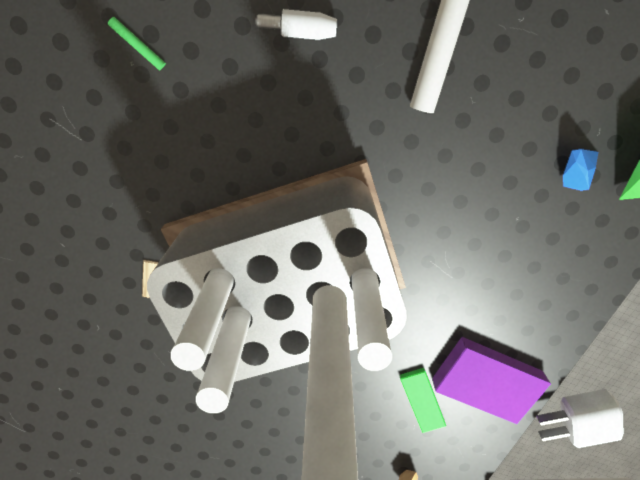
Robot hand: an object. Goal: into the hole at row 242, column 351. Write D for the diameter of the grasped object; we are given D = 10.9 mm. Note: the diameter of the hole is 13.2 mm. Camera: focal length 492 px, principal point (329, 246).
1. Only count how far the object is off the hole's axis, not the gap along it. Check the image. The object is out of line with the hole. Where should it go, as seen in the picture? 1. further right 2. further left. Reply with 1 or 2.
1
